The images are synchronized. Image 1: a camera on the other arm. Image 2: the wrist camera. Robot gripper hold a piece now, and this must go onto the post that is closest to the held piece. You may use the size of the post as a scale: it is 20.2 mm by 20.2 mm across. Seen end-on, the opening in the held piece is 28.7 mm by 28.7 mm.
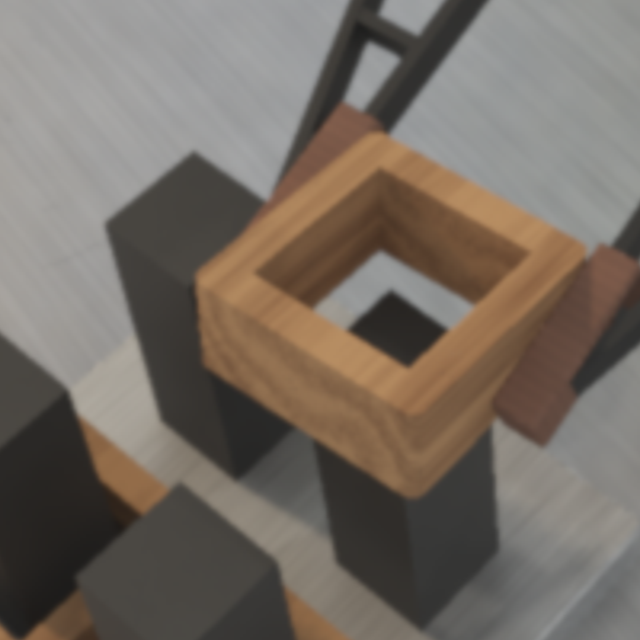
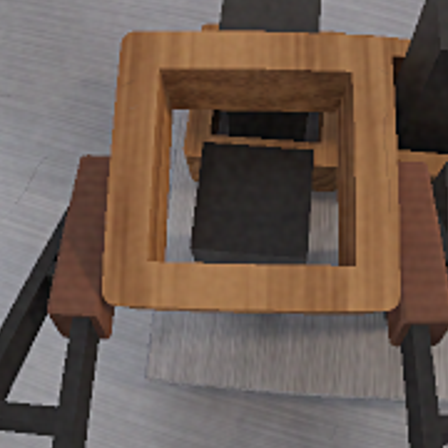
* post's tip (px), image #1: (394, 364)
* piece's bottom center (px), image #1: (393, 347)
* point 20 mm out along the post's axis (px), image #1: (384, 284)
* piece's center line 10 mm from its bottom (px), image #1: (393, 301)
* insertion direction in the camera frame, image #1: [0.05, 0.67, 0.74]
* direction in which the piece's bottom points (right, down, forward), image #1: [-0.02, 0.76, 0.65]
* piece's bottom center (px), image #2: (253, 190)
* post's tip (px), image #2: (253, 197)
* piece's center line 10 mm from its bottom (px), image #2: (253, 176)
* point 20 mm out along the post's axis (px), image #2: (252, 151)
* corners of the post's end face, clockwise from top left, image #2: (203, 141), (314, 150), (307, 258), (189, 248)
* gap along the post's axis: 4.2 mm
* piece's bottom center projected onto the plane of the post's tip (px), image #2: (253, 199)
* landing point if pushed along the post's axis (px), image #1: (395, 363)
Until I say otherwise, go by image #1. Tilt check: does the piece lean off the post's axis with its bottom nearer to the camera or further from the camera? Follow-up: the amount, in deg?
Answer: nearer, 6°
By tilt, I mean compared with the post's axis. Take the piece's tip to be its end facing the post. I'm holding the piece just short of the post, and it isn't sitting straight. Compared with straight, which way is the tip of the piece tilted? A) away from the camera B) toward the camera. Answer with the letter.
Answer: B
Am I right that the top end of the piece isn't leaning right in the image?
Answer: No
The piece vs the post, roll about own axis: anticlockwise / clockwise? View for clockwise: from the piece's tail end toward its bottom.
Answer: anticlockwise
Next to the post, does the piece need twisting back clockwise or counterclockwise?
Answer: clockwise
